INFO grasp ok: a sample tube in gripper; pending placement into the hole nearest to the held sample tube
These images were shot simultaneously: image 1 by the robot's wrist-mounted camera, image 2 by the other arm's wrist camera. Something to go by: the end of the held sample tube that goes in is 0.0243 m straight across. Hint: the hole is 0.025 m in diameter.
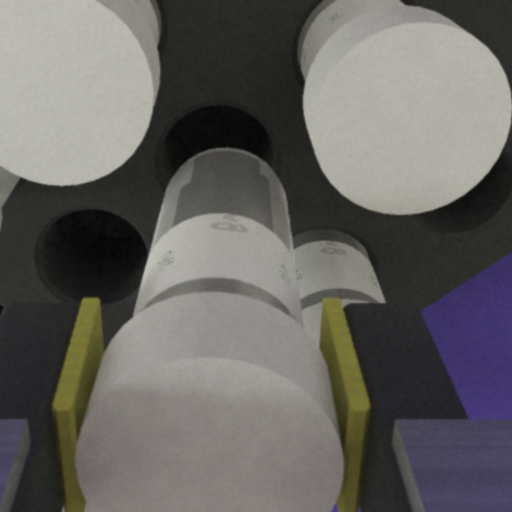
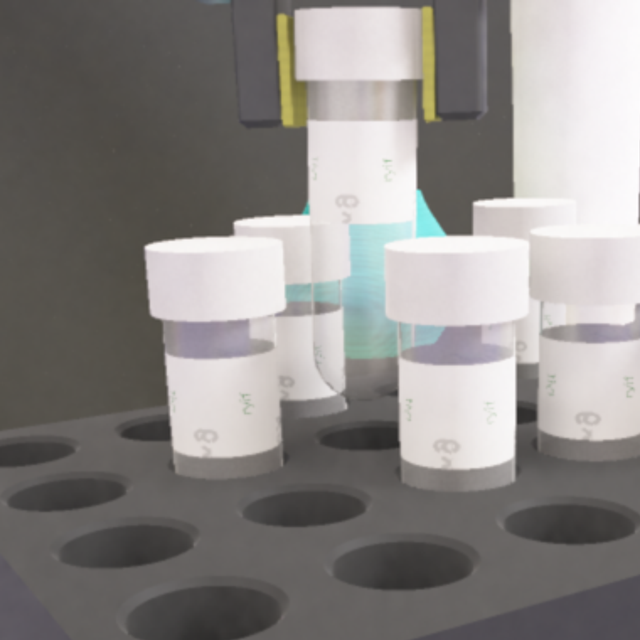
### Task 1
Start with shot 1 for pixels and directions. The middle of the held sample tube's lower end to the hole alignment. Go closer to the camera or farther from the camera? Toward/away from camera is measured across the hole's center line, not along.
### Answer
closer
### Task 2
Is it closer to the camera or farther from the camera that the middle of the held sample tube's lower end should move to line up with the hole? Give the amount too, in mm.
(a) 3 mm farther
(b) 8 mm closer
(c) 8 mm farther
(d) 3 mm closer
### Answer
d
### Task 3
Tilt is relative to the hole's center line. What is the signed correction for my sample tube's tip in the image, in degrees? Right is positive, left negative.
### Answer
-2°
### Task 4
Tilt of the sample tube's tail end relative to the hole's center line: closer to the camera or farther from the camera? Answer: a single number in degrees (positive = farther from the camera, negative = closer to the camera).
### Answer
-1
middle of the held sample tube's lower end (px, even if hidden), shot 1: (226, 189)
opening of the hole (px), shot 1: (218, 163)
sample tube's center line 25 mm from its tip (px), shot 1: (223, 238)
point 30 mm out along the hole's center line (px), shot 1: (217, 220)
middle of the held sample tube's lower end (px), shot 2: (364, 398)
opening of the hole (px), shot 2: (370, 434)
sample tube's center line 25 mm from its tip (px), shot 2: (363, 295)
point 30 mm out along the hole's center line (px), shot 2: (366, 311)
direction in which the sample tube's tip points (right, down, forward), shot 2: [0.00, 0.94, 0.33]
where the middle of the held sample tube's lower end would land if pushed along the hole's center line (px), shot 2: (365, 431)
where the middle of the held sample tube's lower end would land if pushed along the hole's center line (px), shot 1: (226, 174)
